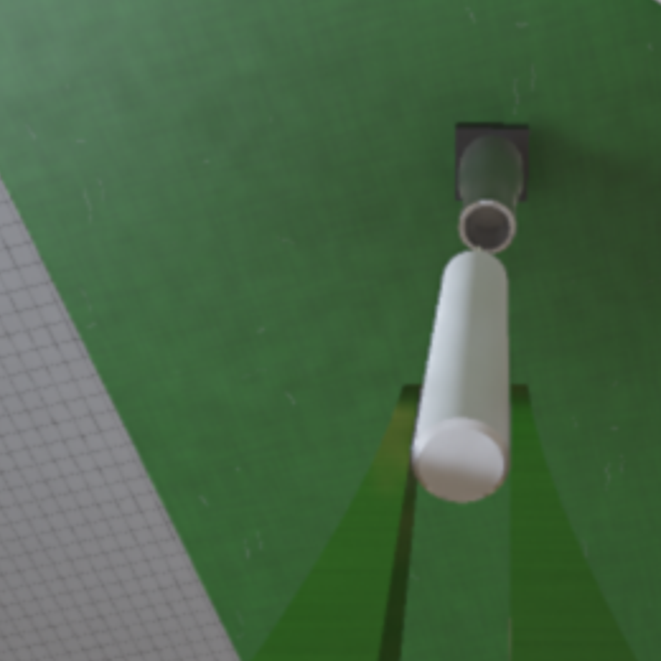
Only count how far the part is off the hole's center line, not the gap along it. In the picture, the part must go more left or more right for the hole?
More right
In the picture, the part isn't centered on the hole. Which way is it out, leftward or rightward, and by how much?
Leftward, 1.9 mm
